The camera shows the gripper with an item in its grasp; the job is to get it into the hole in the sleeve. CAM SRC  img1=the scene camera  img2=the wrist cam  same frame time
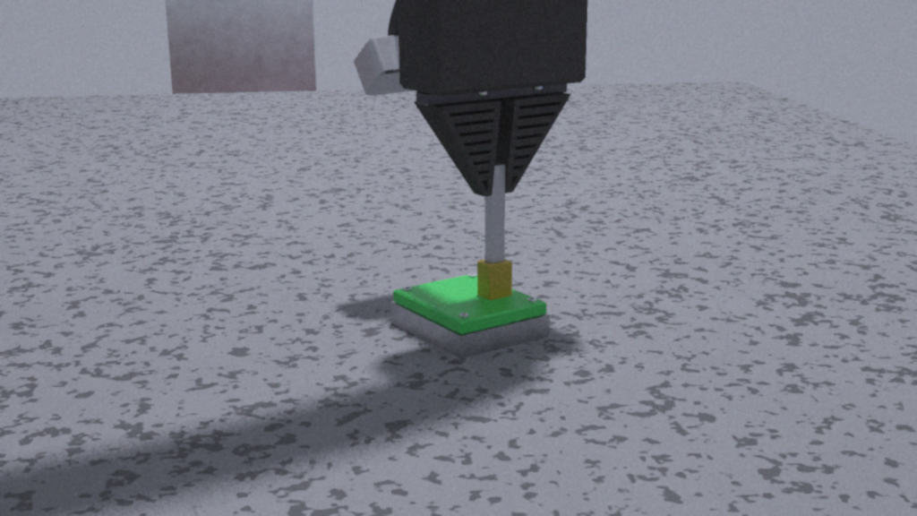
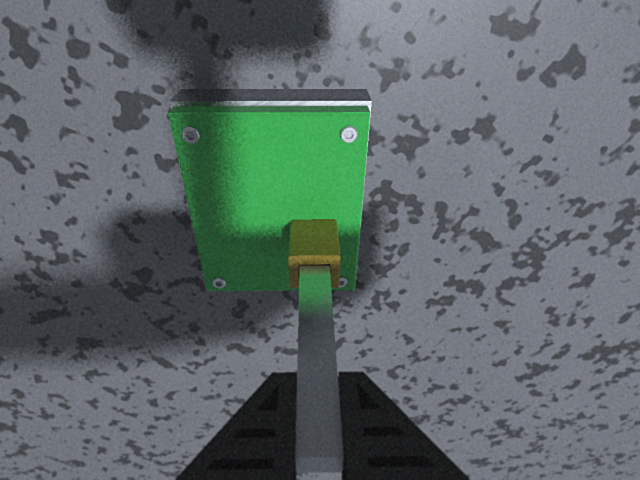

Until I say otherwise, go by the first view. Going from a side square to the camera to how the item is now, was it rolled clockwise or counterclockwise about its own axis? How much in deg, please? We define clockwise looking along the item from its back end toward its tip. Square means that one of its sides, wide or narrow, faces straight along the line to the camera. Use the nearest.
Unclear from this view: somewhere between 17.0° counterclockwise and 46.0° counterclockwise. I'd look again from closer, or from another side.

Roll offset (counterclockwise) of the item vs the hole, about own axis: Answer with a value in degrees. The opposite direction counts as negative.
0.0
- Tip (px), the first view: (494, 260)
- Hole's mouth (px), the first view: (494, 261)
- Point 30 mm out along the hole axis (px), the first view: (494, 205)
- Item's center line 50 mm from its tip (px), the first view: (495, 166)
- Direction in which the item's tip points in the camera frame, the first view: [0.00, 0.96, 0.28]
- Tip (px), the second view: (314, 273)
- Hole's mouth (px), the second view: (314, 273)
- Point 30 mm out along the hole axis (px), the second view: (316, 362)
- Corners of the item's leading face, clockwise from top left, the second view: (299, 265), (329, 265), (329, 281), (300, 281)
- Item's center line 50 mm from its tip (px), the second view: (319, 458)
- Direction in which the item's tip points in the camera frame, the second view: [-0.02, -0.59, 0.81]
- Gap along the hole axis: 0.2 mm
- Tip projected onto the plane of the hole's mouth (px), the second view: (314, 273)
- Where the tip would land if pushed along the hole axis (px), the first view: (494, 261)

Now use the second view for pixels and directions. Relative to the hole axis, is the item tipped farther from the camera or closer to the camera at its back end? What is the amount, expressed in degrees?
Farther, 0.4°
